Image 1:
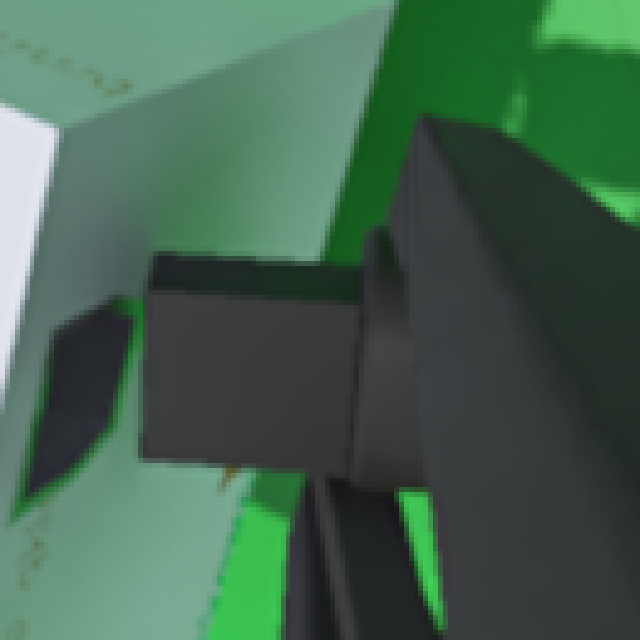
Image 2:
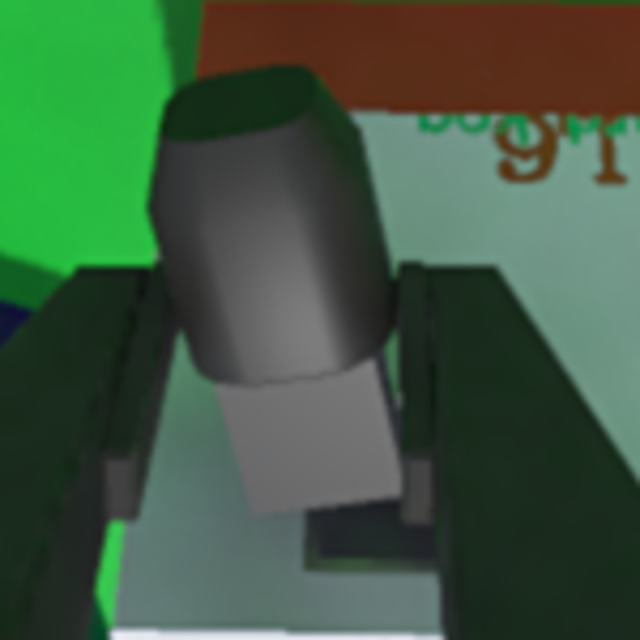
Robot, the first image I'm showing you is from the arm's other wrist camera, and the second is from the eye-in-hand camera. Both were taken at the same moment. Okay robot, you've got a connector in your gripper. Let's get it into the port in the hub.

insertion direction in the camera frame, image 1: [-0.83, -0.41, 0.38]
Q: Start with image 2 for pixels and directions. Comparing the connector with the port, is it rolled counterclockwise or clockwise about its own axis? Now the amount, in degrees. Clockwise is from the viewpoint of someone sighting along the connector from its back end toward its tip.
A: 3° counterclockwise
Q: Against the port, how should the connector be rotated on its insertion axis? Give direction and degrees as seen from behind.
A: Clockwise 3°
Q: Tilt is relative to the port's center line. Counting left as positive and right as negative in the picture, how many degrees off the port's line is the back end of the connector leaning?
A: 10°
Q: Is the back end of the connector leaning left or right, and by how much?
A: Left, 10°
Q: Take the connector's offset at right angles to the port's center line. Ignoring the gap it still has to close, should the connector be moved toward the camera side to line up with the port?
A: Yes
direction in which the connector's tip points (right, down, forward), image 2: [0.19, 0.87, 0.46]
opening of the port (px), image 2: (397, 494)
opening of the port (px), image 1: (82, 397)
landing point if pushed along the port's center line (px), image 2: (333, 478)
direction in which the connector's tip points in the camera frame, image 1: [-0.99, -0.07, 0.10]
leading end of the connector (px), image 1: (148, 342)
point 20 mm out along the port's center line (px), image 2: (398, 385)
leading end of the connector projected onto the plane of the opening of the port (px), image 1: (109, 323)
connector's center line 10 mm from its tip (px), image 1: (294, 352)
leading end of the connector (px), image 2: (332, 462)
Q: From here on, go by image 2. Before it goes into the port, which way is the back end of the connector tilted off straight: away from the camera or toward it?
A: The back end is tilted 25° away from the camera.
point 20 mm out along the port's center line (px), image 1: (335, 521)
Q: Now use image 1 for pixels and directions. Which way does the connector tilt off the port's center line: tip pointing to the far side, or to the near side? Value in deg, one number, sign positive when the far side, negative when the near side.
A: -16
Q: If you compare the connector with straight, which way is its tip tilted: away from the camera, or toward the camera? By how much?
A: Toward the camera, 16 degrees
